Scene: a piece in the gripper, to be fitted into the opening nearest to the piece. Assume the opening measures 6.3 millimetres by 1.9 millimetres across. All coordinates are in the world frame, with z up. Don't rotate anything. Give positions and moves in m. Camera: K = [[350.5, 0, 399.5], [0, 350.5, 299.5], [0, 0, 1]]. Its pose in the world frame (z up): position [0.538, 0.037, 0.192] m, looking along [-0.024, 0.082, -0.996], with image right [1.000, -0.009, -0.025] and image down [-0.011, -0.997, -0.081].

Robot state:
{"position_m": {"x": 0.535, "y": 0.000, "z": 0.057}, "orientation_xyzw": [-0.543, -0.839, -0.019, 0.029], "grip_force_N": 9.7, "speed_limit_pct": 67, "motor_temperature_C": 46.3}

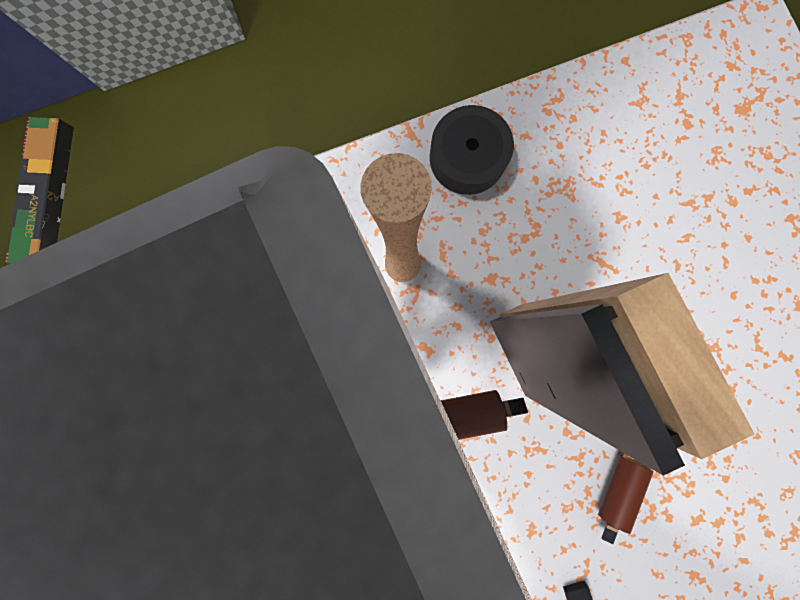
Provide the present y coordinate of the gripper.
0.000
